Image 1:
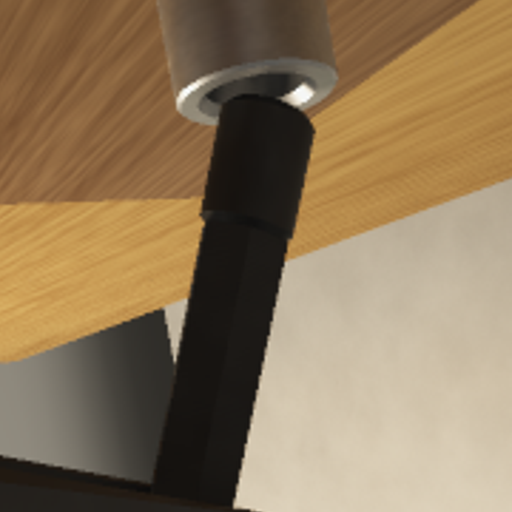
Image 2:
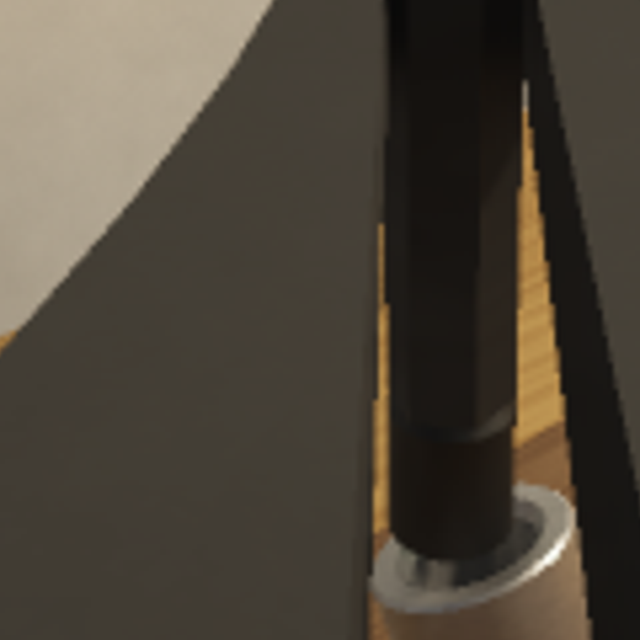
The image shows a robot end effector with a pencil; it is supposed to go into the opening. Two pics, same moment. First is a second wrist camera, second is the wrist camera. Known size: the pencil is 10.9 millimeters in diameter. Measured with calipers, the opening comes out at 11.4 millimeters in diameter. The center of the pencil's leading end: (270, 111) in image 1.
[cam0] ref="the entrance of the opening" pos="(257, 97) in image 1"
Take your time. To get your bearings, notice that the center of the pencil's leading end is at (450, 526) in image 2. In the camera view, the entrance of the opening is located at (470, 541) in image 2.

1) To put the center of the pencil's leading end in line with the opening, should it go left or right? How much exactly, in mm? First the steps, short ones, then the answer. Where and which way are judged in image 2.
Leading end at (450, 526), opening at (470, 541)
Gap along the axis ≈ 1.8 mm
Pushed straight in, it lands at (457, 545)
Its miss has a component of 13.3 px left
Scale that way ≈ 11.74 px/mm
Offset = 13.3 / 11.74 = 1.1 mm
So: Right, 1.1 mm
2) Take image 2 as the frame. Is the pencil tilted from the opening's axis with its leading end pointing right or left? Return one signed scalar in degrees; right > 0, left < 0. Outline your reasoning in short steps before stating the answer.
Leading end at (450, 526)
30 mm back along its center line: (452, 220)
If it were straight, that would be at (333, 207)
The difference has a component of 104.0 px right
At about 12.38 px/mm, that's 104.0 / 12.38 = 8.4 mm
Its tail end leans asin(8.4 / 30) = 16° that way, so its leading end points left
So: -16
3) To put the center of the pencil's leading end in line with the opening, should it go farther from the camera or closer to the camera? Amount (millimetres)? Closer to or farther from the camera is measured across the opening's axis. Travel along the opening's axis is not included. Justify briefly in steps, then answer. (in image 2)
Image 2: leading end at (450, 526), opening at (470, 541)
Image 1: leading end at (270, 111), opening at (257, 97)
Let g be the gap along the axis, d the offset away from image 2's camera, and s the offset to the right in image 2
s ≈ -1.1 mm
In image 2 it looks 1.8 mm out along the axis: 0.89 g + 0.46 d = 1.8
In image 1 it looks 1.1 mm across the axis (right is positive): 0.6 d - 0.8 s = 1.1
Solving: g = 1.8 mm, d = 0.4 mm
So: Closer, 0.4 mm
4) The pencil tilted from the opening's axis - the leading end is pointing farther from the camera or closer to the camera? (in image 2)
Farther
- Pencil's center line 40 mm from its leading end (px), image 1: (199, 459)
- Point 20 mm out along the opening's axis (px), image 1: (289, 277)
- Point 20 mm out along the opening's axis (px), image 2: (393, 331)
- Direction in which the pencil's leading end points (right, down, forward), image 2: [0.00, 0.93, 0.37]
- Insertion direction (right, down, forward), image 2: [0.32, 0.93, 0.15]
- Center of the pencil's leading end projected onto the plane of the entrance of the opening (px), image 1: (267, 94)
